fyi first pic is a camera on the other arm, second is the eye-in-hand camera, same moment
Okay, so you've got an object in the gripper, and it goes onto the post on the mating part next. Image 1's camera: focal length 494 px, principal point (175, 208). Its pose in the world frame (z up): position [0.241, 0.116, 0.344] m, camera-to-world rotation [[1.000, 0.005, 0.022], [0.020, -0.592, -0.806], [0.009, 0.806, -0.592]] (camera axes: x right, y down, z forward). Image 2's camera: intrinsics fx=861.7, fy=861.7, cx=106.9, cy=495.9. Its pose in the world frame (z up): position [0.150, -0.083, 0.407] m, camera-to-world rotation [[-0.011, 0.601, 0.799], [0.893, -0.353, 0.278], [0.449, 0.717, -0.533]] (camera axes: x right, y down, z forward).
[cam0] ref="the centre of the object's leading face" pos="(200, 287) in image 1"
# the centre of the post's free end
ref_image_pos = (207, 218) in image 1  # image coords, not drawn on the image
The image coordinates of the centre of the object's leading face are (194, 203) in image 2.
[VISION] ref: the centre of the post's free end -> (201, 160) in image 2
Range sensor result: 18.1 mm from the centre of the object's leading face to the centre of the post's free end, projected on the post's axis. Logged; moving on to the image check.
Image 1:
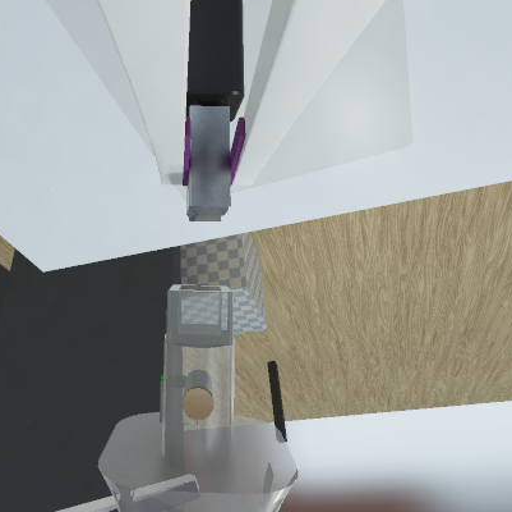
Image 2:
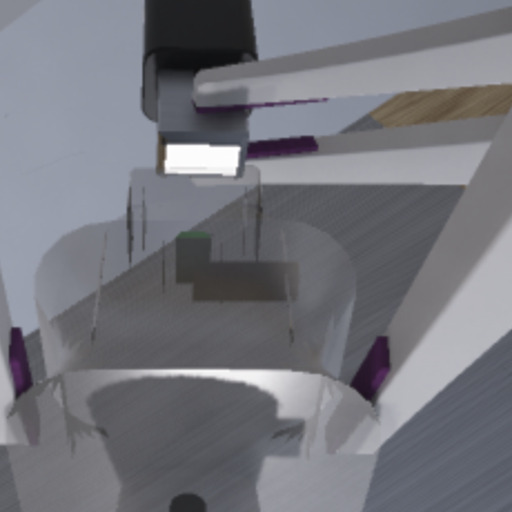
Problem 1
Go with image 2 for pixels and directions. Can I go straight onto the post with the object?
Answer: No. Roll the object 3.5° clockwise, as seen from its back end. Move the object 1.9 mm right and 2.0 mm to the far side. Then slide it straight on.
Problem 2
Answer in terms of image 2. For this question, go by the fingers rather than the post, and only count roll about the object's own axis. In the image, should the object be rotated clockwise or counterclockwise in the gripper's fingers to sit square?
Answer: clockwise
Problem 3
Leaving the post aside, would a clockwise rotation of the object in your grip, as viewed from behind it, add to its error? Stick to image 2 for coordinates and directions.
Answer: No
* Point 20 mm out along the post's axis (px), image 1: (207, 295)
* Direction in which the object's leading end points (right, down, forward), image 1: [0.02, -1.00, 0.09]
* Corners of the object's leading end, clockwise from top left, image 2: (130, 167), (260, 165), (254, 237), (133, 238)
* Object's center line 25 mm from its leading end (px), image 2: (192, 284)
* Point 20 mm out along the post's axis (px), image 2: (204, 217)
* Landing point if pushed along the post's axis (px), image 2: (192, 152)
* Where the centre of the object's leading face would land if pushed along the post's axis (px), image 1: (200, 219)
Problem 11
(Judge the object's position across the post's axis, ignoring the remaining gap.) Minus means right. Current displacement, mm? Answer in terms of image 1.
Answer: 1.9 mm
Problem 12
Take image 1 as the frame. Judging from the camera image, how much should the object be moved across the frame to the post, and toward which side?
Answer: 1.9 mm toward the right
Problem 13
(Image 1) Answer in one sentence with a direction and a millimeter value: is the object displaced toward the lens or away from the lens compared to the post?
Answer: It is displaced 2.0 mm away from the lens.
